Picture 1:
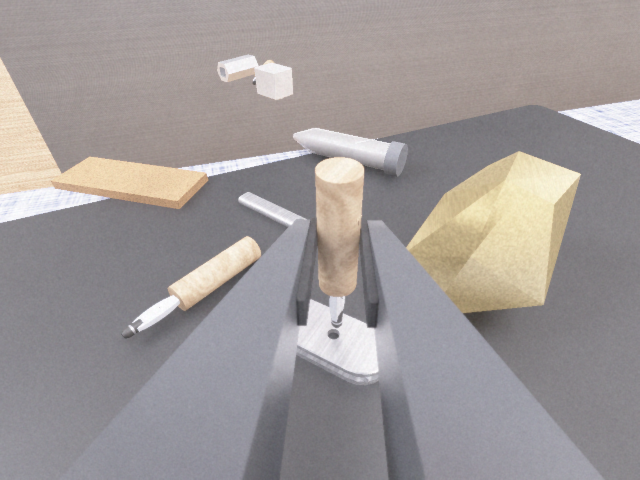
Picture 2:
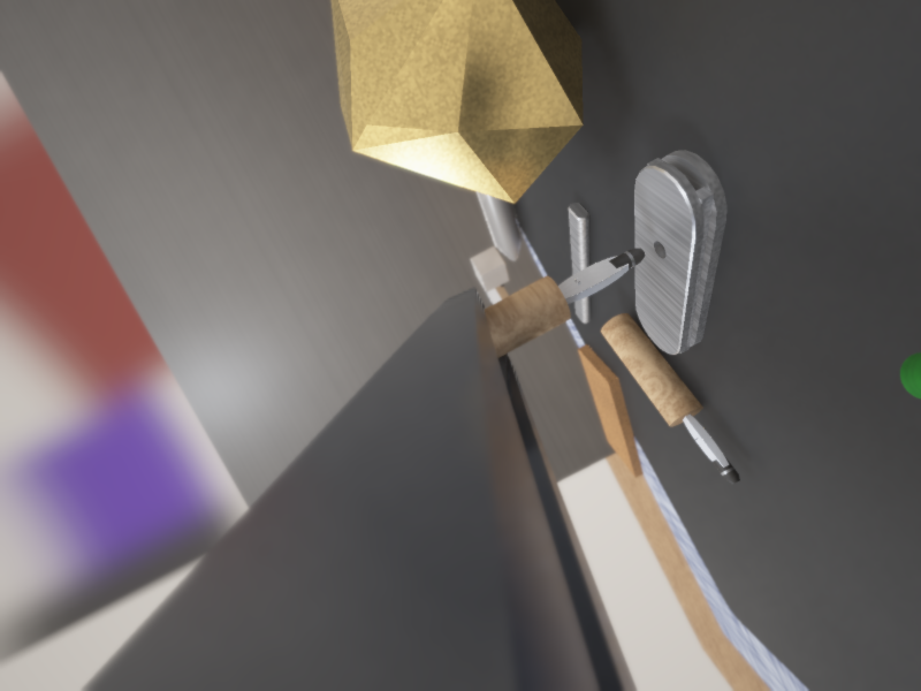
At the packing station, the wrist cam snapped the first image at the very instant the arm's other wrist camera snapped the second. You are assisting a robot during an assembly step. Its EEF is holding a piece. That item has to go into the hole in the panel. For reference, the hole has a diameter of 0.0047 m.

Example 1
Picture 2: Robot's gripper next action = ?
Tilt the piece's rear end 2° further from the camera, pivoting on its tip. Move the piece 1.4 mm toward the bottom of the picture. Then push it straight in.
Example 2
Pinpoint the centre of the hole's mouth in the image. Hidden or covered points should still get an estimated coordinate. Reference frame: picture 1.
(333, 334)
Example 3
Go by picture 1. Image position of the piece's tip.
(336, 325)
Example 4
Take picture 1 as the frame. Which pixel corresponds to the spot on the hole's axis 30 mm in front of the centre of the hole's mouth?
(333, 277)
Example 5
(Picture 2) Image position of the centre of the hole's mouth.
(659, 249)
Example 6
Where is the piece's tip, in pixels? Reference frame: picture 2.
(641, 252)
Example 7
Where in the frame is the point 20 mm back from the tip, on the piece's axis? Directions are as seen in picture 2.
(570, 291)
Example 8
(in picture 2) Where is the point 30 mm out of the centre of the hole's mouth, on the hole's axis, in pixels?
(550, 306)
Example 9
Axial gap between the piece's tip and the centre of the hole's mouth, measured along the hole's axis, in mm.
4.0 mm
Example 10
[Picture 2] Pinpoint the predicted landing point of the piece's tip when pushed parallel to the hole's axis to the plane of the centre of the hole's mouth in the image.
(656, 245)
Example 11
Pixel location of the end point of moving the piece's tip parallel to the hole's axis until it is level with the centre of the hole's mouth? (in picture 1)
(336, 332)
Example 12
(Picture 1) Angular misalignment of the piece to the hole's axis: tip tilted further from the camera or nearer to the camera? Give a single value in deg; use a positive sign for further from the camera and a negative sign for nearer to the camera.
2
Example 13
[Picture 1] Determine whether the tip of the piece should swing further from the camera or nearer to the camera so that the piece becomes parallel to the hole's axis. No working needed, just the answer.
nearer
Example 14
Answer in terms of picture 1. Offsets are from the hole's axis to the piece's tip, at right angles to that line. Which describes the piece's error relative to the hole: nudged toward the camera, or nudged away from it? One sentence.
It's nudged away from the camera.
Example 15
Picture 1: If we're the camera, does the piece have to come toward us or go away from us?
toward us
